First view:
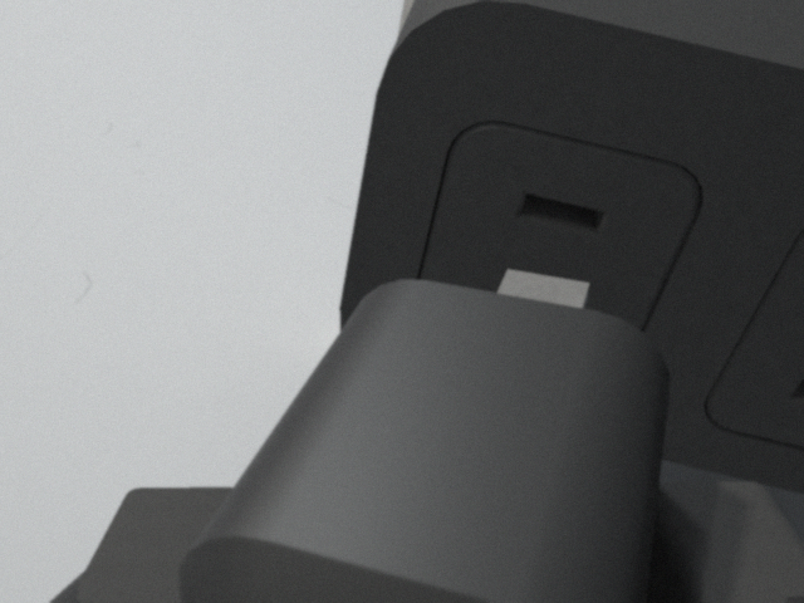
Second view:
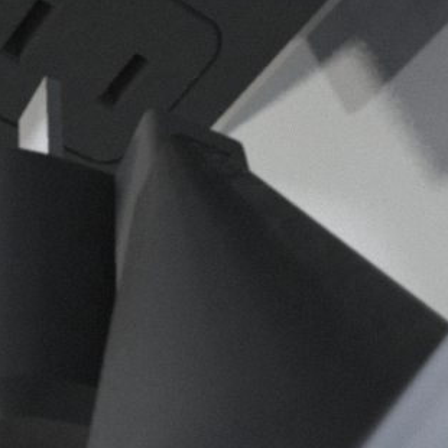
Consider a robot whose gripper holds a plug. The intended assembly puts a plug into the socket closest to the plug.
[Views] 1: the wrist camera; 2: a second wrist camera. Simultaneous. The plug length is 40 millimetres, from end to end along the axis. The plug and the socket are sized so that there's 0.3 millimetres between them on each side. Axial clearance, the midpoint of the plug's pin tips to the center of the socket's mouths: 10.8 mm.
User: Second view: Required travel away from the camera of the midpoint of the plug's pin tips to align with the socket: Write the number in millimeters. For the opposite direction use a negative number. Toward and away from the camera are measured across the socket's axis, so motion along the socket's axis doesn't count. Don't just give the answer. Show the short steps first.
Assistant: The second view: tip at [98, 118], socket at [78, 57]
The first view: tip at [540, 348], socket at [541, 272]
Let g be the gap along the axis, d the offset away from the second view's camera, and s the offset to the right in the second view
s ≈ 0.1 mm
In the second view it looks 6.2 mm out along the axis: 0.59 g + 0.81 d = 6.2
In the first view it looks 0.2 mm across the axis (right is positive): -0.8 d + 0.61 s = 0.2
Solving: g = 10.7 mm, d = -0.2 mm
Final answer: 0.2
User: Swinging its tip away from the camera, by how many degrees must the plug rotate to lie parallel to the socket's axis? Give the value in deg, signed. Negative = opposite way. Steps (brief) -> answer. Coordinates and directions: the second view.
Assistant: Tip at [98, 118]
20 mm back along its center line: [109, 281]
If it were straight, that would be at [142, 262]
The difference has a component of 11.2 px further from the camera
At about 7.64 px/mm, that's 11.2 / 7.64 = 1.5 mm
Its back end leans asin(1.5 / 20) = 4° that way, so its tip points nearer to the camera
Final answer: 4
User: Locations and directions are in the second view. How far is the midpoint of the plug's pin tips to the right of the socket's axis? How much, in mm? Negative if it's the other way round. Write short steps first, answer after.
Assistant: Tip at [98, 118], socket at [78, 57]
Gap along the axis ≈ 10.8 mm
Pushed straight in, it lands at [78, 55]
Its miss has a component of 0.8 px to the right
Scale that way ≈ 9.46 px/mm
Offset = 0.8 / 9.46 = 0.1 mm
Final answer: 0.1
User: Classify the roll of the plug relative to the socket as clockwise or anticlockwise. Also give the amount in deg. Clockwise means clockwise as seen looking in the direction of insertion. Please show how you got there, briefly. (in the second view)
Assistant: Across its tip, its midline runs from [31, 96] to [160, 139]
Matched to the socket, that would run from [38, 87] to [153, 148]
So it's rolled about 11° anticlockwise
Final answer: anticlockwise, 11°
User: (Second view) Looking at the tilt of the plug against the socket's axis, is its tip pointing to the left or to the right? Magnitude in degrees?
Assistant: right, 9°
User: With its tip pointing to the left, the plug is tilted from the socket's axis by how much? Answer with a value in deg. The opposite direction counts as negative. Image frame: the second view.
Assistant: -9
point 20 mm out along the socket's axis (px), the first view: [532, 430]
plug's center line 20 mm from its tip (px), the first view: [480, 524]
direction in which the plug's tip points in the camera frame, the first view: [0.32, -0.51, 0.80]
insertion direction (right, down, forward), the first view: [0.16, -0.60, 0.78]
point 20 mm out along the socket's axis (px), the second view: [117, 182]
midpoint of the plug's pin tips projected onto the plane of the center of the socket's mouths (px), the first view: [544, 272]
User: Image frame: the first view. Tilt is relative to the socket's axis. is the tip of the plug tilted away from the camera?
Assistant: yes
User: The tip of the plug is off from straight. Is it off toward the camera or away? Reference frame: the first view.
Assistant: away
